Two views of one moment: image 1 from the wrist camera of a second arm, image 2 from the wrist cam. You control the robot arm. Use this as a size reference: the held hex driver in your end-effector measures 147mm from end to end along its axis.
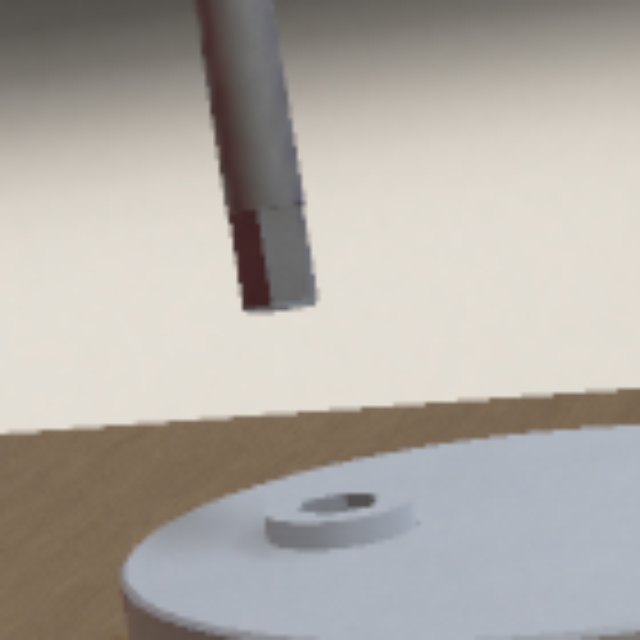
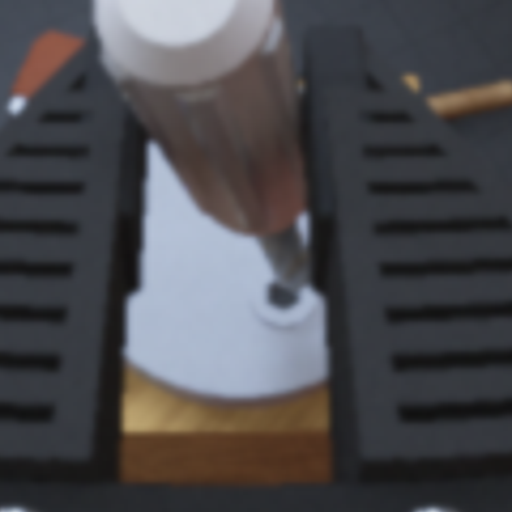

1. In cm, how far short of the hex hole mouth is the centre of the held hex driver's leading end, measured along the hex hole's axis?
2.0 cm
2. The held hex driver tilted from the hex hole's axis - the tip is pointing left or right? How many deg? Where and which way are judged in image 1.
right, 1 degree
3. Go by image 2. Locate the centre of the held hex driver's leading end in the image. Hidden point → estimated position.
(295, 275)
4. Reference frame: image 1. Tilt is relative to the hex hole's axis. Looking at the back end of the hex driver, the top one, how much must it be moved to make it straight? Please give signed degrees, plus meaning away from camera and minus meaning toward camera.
-11°
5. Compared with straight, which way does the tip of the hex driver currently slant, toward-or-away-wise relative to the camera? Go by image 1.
Toward the camera
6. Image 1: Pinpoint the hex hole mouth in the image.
(338, 503)
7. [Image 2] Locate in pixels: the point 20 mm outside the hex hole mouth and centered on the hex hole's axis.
(287, 265)
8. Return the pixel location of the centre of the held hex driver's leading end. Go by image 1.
(281, 309)
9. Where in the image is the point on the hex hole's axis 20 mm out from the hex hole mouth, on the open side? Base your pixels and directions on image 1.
(310, 305)
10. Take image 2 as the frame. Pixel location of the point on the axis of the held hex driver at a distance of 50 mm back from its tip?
(273, 222)
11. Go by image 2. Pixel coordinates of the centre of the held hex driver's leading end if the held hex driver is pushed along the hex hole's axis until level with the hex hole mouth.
(291, 303)
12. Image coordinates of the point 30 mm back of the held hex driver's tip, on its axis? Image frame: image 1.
(235, 17)
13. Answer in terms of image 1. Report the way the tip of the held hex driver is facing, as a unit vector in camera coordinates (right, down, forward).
[0.14, 0.97, -0.20]
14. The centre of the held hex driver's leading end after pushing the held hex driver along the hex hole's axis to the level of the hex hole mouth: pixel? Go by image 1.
(309, 506)
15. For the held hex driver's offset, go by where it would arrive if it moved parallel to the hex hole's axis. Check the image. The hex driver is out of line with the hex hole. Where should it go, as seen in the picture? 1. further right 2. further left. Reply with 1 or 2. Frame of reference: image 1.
1
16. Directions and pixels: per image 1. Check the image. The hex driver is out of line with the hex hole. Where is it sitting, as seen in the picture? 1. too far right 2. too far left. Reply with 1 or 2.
2
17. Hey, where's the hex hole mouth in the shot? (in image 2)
(283, 293)
